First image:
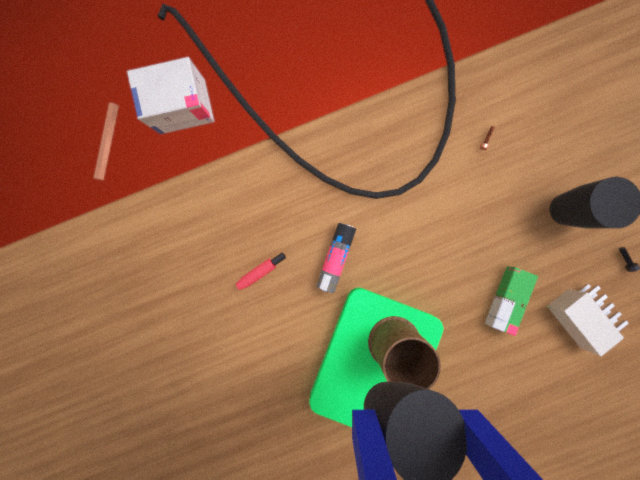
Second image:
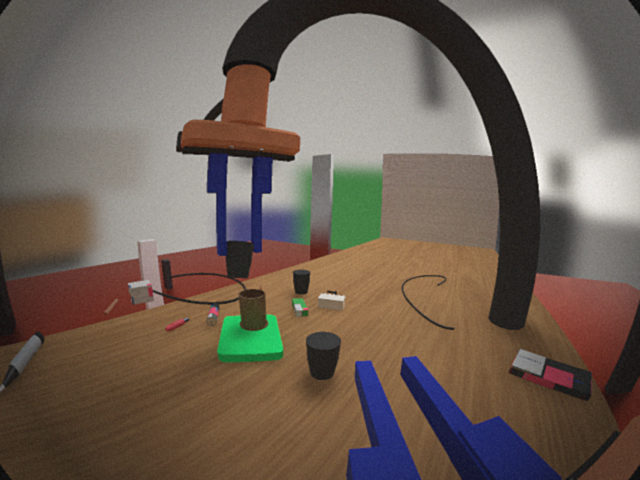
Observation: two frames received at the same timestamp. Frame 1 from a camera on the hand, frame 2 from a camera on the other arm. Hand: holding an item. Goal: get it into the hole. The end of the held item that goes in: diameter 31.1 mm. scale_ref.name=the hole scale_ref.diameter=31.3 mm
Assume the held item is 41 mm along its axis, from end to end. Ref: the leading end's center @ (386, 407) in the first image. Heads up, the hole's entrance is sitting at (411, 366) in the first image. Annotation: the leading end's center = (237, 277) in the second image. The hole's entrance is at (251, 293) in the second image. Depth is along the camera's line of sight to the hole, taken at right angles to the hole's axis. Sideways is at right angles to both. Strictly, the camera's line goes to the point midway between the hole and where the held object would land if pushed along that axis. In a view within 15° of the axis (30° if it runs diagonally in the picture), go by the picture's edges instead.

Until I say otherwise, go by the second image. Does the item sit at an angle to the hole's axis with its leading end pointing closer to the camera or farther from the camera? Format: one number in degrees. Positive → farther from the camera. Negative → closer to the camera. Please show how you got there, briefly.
If it were straight, the item would be seen about 73° from end-on
It's seen about 89° from end-on
Its tail end leans 89 - 73 = 16° farther from the camera, so its leading end points closer to the camera
Answer: -16
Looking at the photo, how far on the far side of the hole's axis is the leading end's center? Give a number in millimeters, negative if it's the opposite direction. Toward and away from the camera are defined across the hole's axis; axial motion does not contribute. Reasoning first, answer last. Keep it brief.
The second image: leading end at (237, 277), hole at (251, 293)
The first image: leading end at (386, 407), hole at (411, 366)
Let g be the gap along the axis, d the offset away from the second image's camera, and s the offset to the right in the second image
s ≈ -16.2 mm
In the second image it looks 18.3 mm out along the axis: 0.94 g + 0.35 d + 0.01 s = 18.3
In the first image it looks -22.6 mm across the axis (right is positive): 0.81 d + 0.58 s = -22.6
Solving: g = 25.7 mm, d = -16.3 mm
Answer: -16.3
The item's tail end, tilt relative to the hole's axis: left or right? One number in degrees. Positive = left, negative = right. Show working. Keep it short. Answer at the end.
Leading end at (237, 277)
30 mm back along its center line: (239, 251)
If it were straight, that would be at (236, 252)
The difference has a component of 2.4 px right
At about 0.86 px/mm, that's 2.4 / 0.86 = 2.8 mm
Its tail end leans asin(2.8 / 30) = 5° that way, so its leading end points left
Answer: -5
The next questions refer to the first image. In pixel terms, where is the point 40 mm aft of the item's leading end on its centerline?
(426, 437)
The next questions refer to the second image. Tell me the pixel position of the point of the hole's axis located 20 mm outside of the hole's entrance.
(251, 278)
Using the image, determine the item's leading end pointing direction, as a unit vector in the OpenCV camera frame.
[-0.03, 0.99, -0.15]
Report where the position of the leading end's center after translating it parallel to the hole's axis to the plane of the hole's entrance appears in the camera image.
(239, 298)
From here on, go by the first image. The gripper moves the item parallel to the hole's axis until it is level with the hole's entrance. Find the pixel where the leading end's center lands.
(376, 384)
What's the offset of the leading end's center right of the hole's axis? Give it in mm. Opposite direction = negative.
-22.9
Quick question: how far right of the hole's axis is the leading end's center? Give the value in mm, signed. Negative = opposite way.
-22.9
